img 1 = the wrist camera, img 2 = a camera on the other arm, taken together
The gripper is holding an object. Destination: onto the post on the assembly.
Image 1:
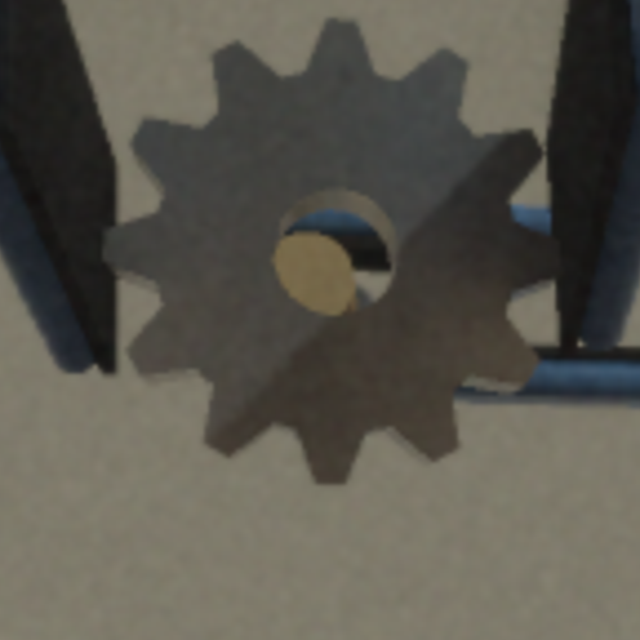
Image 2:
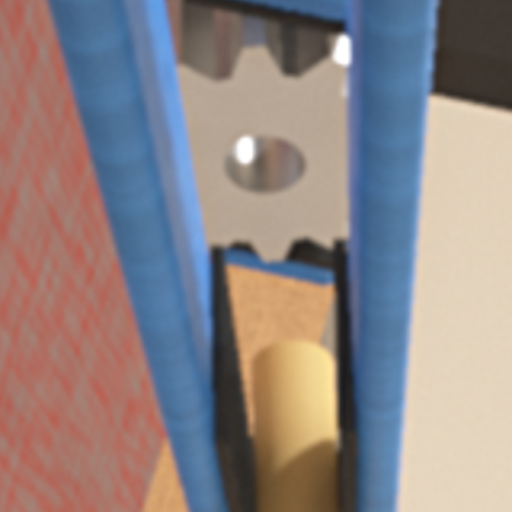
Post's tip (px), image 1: (306, 280)

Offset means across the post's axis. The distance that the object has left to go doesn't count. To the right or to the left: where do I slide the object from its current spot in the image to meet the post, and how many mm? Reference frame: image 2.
To the right, 2 mm

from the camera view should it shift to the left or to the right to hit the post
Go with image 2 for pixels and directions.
to the right
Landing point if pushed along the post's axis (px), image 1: (339, 302)

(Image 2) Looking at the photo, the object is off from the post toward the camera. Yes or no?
Yes

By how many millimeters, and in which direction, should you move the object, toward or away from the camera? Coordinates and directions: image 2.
3 mm away from the camera
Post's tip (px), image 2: (291, 365)

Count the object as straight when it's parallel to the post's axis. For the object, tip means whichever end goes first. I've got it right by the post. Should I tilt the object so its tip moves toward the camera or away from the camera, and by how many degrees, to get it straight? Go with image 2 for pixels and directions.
Tip toward the camera, 3.4°
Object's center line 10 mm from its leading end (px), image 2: (262, 98)
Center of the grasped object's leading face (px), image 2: (264, 165)
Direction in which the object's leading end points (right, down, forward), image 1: [-0.03, -0.02, 1.00]
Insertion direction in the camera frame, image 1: [0.03, -0.02, 1.00]
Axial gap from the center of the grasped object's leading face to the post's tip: 27 mm
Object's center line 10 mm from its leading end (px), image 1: (335, 252)
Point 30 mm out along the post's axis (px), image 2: (282, 164)
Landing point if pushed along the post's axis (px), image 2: (271, 349)
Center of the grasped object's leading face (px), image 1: (331, 268)
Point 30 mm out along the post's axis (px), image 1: (291, 237)

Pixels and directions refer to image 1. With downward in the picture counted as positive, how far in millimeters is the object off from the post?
+2 mm

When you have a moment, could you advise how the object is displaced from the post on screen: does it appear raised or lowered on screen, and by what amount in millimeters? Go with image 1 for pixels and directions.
Lowered, 2 mm
